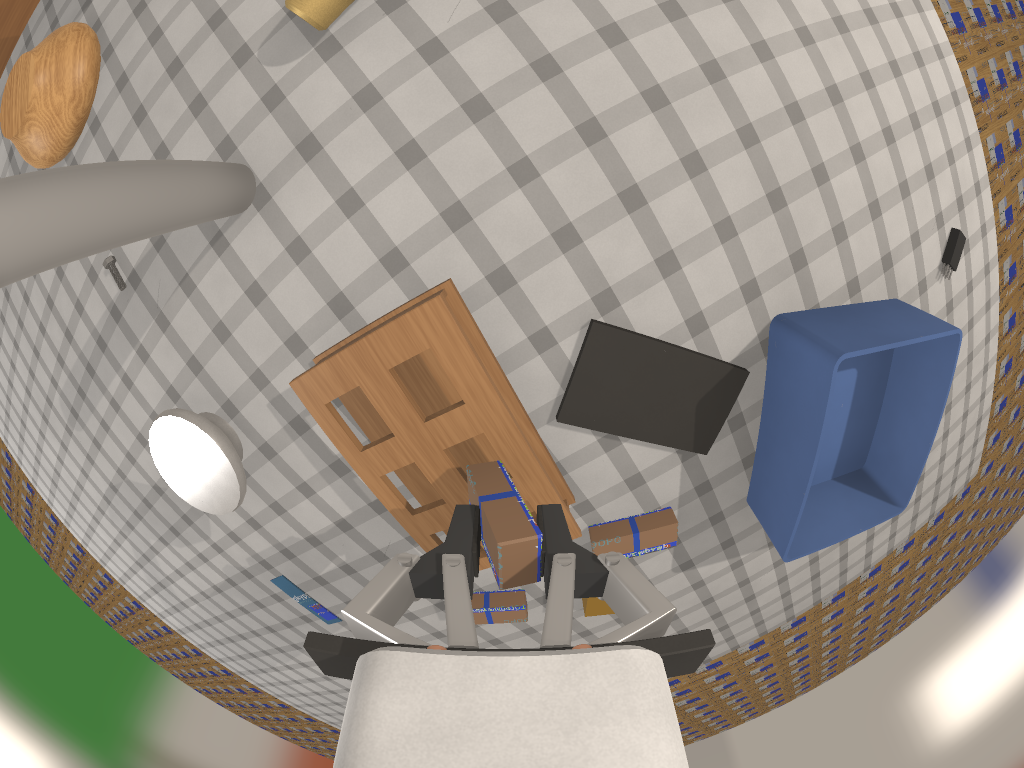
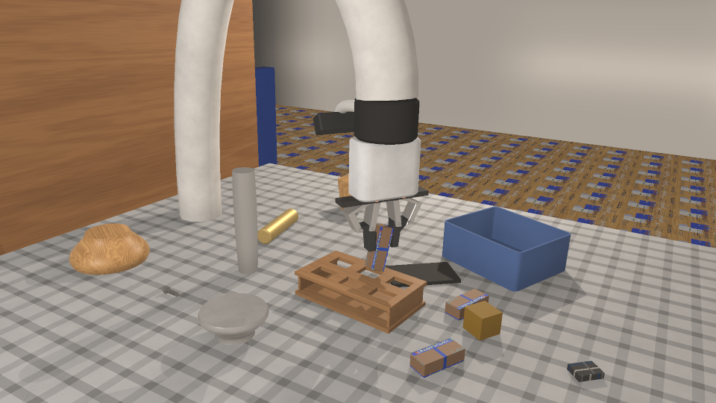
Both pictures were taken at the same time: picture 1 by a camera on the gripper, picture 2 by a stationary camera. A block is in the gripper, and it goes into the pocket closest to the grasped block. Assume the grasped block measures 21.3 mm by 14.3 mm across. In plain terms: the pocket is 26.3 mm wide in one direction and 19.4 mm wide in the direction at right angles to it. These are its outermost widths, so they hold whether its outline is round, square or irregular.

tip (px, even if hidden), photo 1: [484, 483]
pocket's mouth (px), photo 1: [478, 464]
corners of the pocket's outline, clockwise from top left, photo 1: [443, 449], [483, 432], [512, 477], [474, 492]
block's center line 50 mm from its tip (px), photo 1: [519, 562]
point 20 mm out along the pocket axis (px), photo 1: [475, 495]
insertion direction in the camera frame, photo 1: [-0.01, -0.44, 0.90]
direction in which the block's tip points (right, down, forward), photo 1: [-0.28, -0.30, 0.91]
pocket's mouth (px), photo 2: [369, 272]
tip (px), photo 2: [374, 268]
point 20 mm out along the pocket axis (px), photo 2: [370, 256]
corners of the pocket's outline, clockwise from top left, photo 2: [356, 271], [365, 266], [383, 272], [374, 278]
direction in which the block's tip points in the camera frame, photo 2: [-0.21, 0.97, 0.10]
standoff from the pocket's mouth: 6.7 mm
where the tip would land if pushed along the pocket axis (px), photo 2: [374, 273]
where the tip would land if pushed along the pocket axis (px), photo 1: [485, 474]
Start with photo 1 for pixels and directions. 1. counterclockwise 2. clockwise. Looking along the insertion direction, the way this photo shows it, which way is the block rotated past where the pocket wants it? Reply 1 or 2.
2
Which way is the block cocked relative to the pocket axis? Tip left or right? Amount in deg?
left, 14.9 deg
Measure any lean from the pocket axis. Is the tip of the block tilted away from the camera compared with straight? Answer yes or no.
yes
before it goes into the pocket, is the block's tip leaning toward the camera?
no
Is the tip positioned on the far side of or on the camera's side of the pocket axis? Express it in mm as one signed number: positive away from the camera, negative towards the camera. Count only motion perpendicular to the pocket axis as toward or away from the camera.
4.9
